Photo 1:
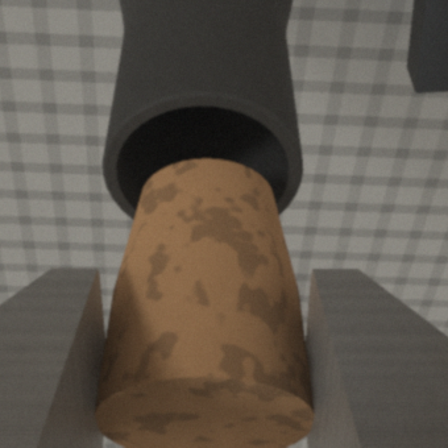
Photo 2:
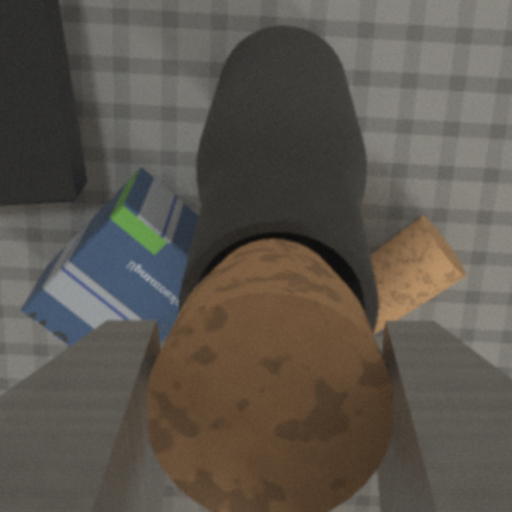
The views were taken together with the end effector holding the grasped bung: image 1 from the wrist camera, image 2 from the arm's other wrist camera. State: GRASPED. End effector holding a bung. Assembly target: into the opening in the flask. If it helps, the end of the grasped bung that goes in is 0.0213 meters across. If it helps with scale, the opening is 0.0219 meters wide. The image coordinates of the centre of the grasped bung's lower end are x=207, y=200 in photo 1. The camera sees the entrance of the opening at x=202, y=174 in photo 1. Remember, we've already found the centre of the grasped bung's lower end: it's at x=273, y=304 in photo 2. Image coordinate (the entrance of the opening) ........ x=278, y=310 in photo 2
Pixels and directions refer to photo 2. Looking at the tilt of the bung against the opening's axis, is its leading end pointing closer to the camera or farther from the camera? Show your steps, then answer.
Leading end at x=273, y=304
20 mm back along its center line: x=271, y=373
If it were straight, that would be at x=270, y=403
The difference has a component of 28.3 px closer to the camera
At about 8.43 px/mm, that's 28.3 / 8.43 = 3.4 mm
Its tail end leans asin(3.4 / 20) = 10° that way, so its leading end points farther from the camera
So: farther
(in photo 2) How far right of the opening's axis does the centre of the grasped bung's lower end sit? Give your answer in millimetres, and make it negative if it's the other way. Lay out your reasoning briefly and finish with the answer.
Leading end at x=273, y=304, opening at x=278, y=310
Gap along the axis ≈ 2.4 mm
Pushed straight in, it lands at x=274, y=294
Its miss has a component of 5.0 px left
Scale that way ≈ 7.91 px/mm
Offset = 5.0 / 7.91 = 0.6 mm
So: -0.6
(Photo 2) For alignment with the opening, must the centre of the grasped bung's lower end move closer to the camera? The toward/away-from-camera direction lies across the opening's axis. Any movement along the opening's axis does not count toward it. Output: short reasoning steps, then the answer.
Photo 2: leading end at x=273, y=304, opening at x=278, y=310
Photo 1: leading end at x=207, y=200, opening at x=202, y=174
Let g be the gap along the axis, d the offset away from photo 2's camera, and s the offset to the right in photo 2
s ≈ -0.6 mm
In photo 2 it looks -0.7 mm out along the axis: 0.5 g + 0.87 d + 0.01 s = -0.7
In photo 1 it looks 3.2 mm out along the axis: 0.67 g - 0.74 d = 3.2
Solving: g = 2.4 mm, d = -2.2 mm
So: no
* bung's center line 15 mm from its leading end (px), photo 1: x=206, y=307
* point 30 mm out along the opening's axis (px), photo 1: x=199, y=383
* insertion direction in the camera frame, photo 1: [0.00, -0.63, 0.78]
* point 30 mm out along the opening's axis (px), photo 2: x=275, y=473
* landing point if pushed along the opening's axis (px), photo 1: x=207, y=187
